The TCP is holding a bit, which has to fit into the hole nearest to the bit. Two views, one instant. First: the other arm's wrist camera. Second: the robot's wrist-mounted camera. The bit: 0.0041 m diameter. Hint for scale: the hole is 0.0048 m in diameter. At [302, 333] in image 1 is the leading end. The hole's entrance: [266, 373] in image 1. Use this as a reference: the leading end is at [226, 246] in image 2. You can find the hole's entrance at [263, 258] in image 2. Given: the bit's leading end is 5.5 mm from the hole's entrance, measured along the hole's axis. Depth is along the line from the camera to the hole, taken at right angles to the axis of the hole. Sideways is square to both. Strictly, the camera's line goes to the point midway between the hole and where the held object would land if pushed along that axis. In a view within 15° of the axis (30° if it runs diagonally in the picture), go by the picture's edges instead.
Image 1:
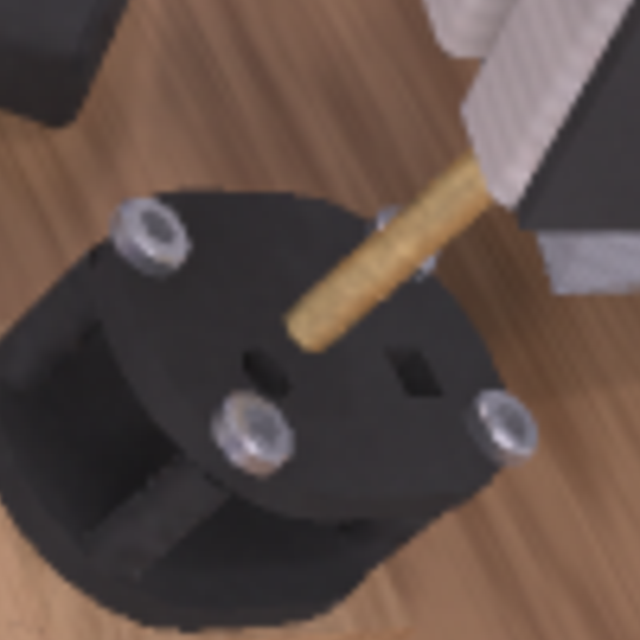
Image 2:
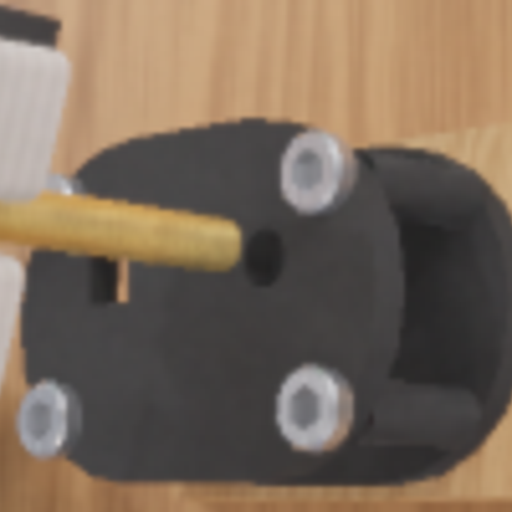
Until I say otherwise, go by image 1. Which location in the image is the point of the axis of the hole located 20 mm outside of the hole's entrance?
[447, 212]
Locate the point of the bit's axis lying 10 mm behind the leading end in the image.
[393, 252]
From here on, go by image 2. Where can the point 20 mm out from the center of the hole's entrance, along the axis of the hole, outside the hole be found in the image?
[64, 231]
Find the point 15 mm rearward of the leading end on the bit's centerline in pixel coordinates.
[73, 223]
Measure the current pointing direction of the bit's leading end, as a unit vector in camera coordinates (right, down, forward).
[0.63, 0.10, 0.77]
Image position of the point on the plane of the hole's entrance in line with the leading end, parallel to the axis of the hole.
[277, 253]
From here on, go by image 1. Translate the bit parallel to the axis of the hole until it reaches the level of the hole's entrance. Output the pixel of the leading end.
[254, 376]
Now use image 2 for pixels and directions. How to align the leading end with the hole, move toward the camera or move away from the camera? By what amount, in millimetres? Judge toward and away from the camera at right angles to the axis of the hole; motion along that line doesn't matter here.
1.5 mm away
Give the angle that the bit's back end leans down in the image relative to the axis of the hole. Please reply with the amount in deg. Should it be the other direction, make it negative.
0
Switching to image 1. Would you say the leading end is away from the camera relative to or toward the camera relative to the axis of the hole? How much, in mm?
1.5 mm toward
